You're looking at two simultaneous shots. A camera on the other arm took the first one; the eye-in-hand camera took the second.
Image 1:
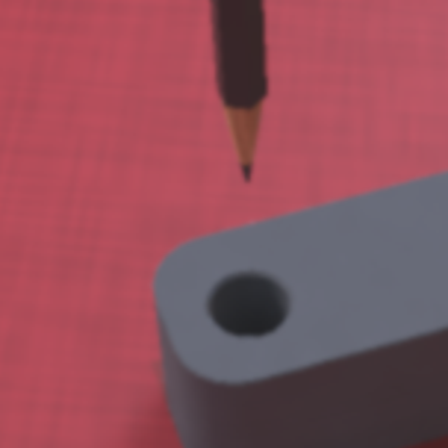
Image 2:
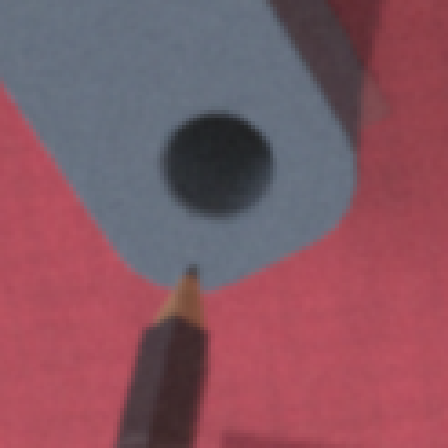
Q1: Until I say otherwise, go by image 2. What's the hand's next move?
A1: It's lined up and straight, so slide it straight in.

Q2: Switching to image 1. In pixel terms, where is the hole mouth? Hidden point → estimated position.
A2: (249, 303)

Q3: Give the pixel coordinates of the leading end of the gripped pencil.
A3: (247, 180)

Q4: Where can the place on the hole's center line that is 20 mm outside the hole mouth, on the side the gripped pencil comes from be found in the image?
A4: (244, 216)

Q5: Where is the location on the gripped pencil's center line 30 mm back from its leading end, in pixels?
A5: (238, 21)

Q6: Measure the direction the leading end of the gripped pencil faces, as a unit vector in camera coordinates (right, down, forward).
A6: [0.09, 0.61, 0.79]

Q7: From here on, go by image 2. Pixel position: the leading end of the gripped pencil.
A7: (193, 266)

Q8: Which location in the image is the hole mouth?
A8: (219, 166)

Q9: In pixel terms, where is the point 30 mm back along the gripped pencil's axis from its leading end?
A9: (161, 416)

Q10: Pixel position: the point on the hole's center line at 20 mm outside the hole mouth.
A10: (203, 241)

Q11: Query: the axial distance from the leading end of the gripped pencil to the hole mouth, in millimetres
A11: 27.4 mm

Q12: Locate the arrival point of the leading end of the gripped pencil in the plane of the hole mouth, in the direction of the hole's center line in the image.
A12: (216, 160)

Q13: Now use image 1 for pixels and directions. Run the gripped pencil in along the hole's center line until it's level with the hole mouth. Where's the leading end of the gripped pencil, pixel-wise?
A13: (254, 302)
